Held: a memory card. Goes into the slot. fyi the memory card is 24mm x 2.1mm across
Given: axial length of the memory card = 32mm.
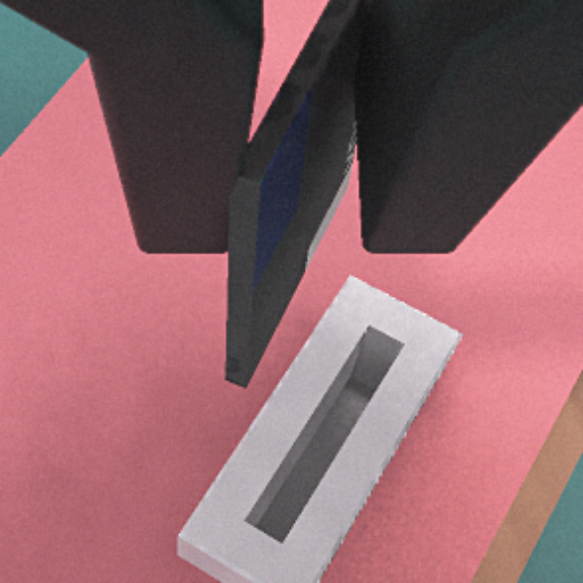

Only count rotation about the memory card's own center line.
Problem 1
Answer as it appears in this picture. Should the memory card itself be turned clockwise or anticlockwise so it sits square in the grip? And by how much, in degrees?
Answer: anticlockwise, 26°
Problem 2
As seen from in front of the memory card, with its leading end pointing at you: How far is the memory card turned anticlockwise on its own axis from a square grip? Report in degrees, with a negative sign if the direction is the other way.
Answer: 26
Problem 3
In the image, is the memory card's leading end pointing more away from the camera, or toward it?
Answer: away
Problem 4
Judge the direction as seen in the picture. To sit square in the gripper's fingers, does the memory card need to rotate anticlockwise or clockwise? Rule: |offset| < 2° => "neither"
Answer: anticlockwise
